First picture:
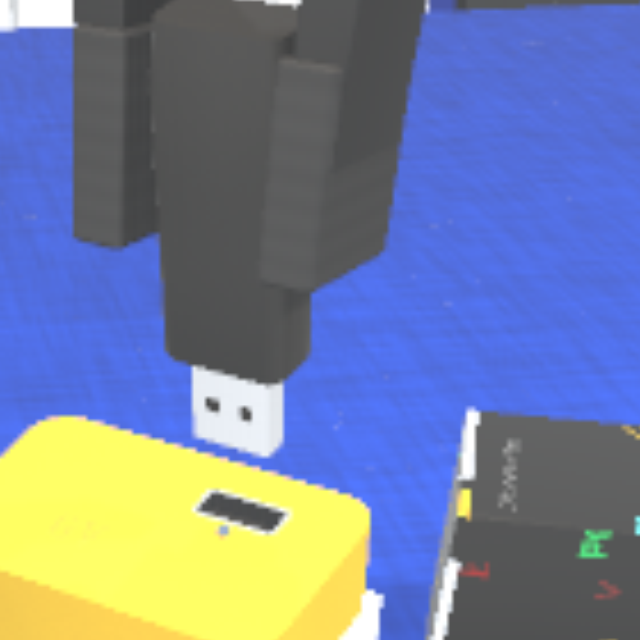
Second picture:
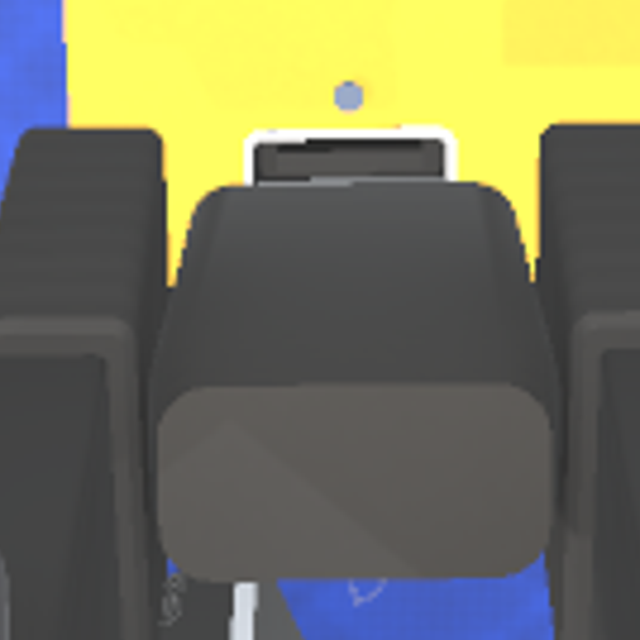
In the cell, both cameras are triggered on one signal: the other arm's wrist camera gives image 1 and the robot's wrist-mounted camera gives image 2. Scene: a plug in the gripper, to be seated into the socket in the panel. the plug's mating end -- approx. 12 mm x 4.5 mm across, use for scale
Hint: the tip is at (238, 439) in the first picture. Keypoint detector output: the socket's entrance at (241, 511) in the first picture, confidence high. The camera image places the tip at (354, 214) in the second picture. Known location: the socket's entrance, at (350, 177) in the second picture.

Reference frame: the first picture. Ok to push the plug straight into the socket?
Yes. It's lined up and straight, so guide it straight in.
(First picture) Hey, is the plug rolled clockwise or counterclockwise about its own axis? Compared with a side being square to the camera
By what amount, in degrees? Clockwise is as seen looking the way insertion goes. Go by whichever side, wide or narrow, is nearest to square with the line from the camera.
Clockwise, 31°
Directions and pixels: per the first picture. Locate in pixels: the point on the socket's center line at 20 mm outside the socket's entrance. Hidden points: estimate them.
(239, 380)
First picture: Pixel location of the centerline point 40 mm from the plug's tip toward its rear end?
(233, 115)
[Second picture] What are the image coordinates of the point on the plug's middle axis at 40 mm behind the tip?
(354, 414)
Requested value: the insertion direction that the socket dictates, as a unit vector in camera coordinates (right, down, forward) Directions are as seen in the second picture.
[-0.03, -0.23, 0.97]
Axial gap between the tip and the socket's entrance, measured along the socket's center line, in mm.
11.5 mm
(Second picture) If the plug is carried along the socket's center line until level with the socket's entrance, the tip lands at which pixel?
(354, 174)
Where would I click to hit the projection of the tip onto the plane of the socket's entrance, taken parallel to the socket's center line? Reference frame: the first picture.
(239, 512)
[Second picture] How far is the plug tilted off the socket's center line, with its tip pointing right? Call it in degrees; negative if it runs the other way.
0
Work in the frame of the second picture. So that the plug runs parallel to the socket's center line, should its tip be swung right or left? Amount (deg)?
0°
